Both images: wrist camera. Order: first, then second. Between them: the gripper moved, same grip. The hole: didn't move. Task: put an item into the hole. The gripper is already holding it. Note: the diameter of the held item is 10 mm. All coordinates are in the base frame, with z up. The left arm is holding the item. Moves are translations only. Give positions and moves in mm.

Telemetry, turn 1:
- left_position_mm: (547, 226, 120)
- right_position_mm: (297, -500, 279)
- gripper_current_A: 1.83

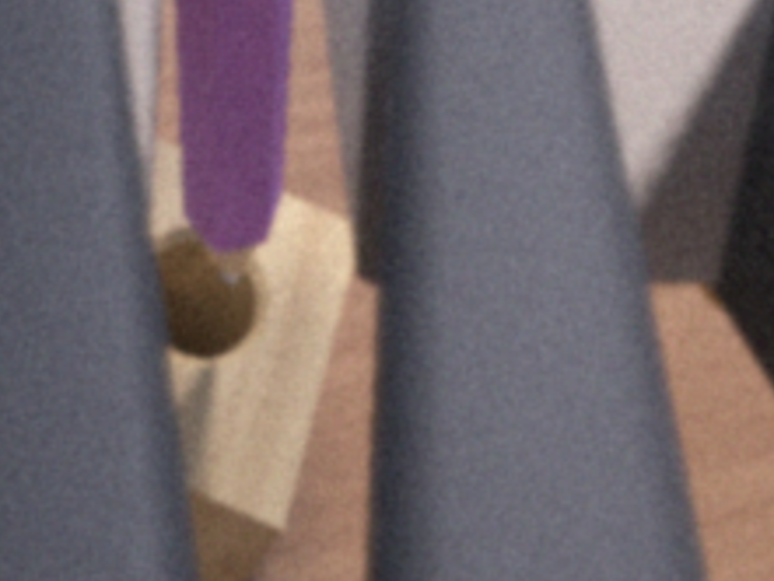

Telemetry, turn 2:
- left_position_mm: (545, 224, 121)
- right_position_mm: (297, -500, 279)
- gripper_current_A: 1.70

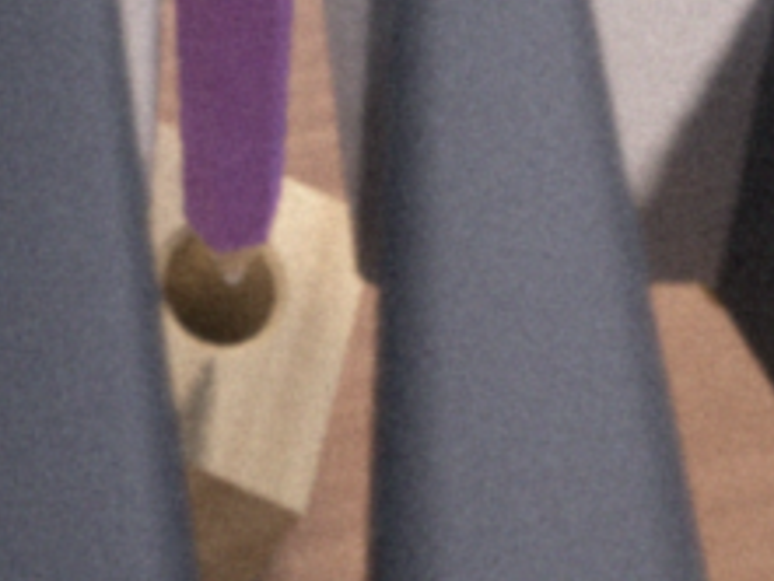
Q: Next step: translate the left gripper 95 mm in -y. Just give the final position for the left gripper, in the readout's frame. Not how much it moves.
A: (545, 129, 121)
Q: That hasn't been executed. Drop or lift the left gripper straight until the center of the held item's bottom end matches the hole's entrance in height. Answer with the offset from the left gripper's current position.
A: (0, 0, -6)
